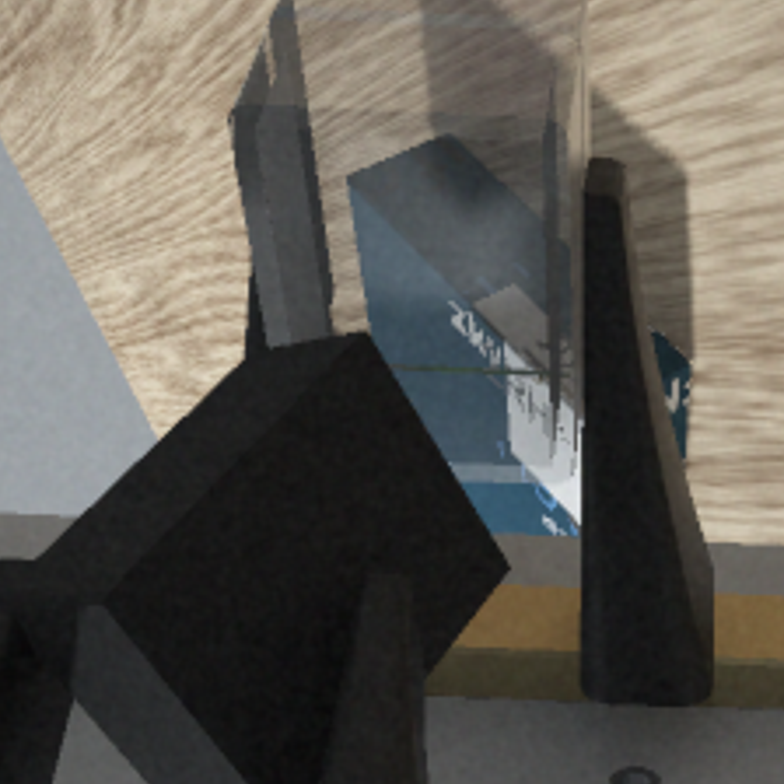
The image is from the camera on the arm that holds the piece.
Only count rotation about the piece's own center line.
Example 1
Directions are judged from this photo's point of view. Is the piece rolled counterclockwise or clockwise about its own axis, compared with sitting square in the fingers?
Counterclockwise
